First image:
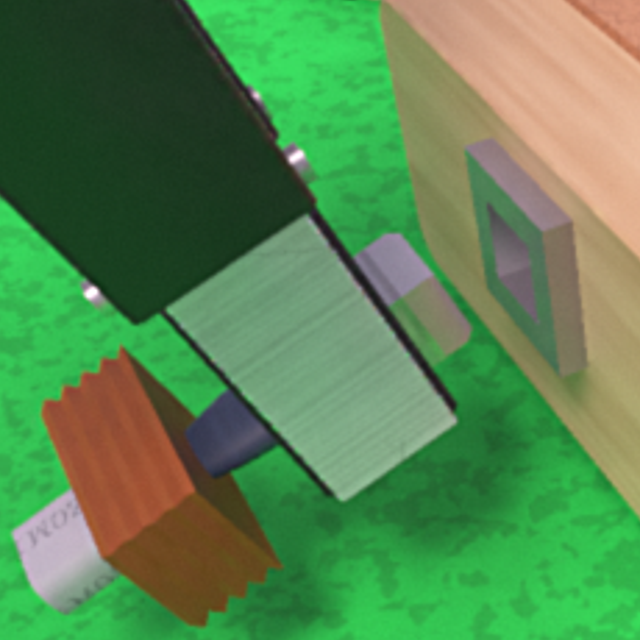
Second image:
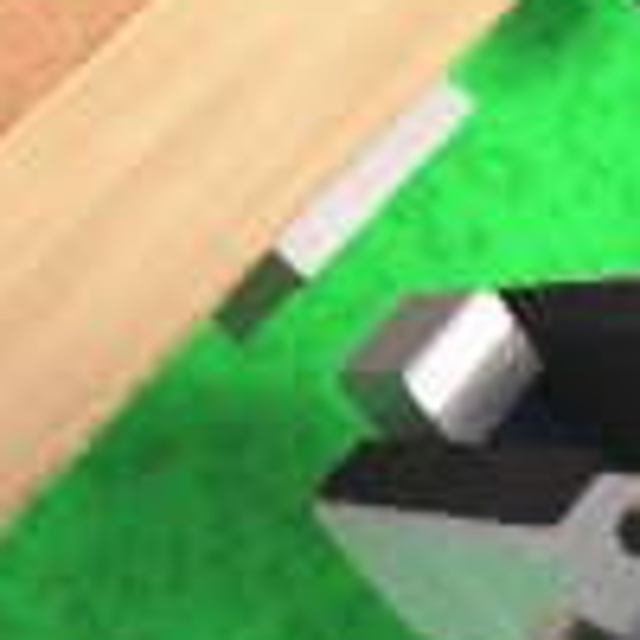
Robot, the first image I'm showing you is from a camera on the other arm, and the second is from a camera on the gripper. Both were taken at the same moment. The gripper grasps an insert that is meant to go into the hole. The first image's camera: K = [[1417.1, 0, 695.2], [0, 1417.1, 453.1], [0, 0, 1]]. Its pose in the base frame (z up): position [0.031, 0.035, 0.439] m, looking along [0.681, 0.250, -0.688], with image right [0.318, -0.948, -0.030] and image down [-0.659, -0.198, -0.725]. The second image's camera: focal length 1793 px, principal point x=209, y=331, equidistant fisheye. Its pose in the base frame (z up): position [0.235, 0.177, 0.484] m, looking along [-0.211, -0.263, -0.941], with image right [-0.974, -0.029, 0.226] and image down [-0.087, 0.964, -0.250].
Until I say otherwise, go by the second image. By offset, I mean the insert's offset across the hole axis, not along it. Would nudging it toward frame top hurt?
No
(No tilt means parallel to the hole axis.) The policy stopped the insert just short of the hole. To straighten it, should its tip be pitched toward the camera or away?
Its tip should be pitched away from the camera.
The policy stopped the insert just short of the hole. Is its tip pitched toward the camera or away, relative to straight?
Its tip is pitched toward the camera.
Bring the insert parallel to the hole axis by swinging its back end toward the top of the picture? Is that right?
yes
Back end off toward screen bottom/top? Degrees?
Toward screen bottom, 7.5°
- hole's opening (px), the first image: x=512, y=262
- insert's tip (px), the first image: x=435, y=280
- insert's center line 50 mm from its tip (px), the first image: x=154, y=489
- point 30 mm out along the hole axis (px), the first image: x=318, y=332
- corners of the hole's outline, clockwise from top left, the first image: x=486, y=199, x=527, y=246, x=538, y=325, x=498, y=277
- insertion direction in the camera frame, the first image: [0.86, -0.37, 0.35]
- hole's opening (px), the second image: x=354, y=231
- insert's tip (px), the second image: x=406, y=330
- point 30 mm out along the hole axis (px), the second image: x=561, y=433
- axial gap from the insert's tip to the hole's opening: 10.9 mm
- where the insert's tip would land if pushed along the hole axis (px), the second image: x=330, y=256
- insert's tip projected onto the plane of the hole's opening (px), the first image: x=503, y=257
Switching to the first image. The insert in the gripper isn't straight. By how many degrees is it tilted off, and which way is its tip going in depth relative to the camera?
11.8°, tip toward the camera
